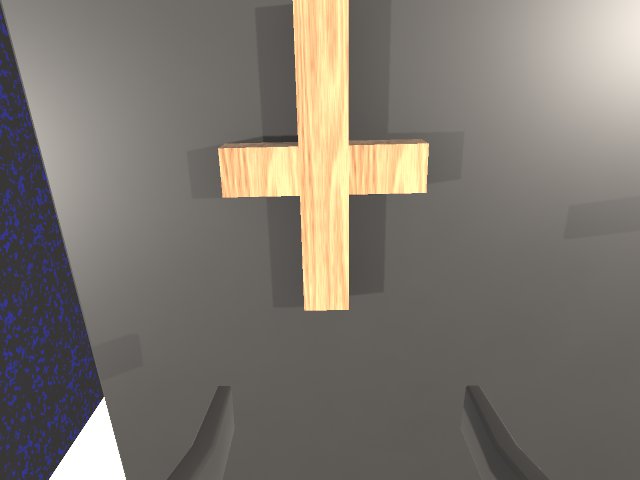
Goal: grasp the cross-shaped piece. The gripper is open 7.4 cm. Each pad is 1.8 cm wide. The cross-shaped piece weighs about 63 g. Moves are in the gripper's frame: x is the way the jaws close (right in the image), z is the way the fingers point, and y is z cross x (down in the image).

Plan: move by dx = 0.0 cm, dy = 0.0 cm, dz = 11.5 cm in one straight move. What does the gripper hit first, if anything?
Nothing

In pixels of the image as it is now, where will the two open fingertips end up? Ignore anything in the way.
(268, 268) and (401, 268)

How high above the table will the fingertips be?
1.3 cm

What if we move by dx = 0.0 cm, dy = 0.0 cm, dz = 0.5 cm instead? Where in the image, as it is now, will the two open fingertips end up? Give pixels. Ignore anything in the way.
(235, 400) and (458, 400)

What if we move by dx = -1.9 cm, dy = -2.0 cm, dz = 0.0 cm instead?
(167, 355) and (408, 355)

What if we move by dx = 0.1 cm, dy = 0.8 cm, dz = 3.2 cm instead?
(250, 371) and (439, 371)
